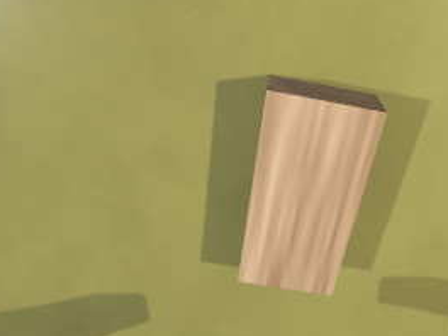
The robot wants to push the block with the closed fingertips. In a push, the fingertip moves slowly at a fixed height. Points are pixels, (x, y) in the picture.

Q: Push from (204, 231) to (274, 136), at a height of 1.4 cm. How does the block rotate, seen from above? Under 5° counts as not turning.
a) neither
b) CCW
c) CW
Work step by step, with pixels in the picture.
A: In the picture, it goes mostly up.
The center of mass is at (302, 193). Projected to the push's height, it's at (303, 197).
The push's line passes left of the center of mass.
Pushing up, left of the center of mass, turns it clockwise.
Answer: c
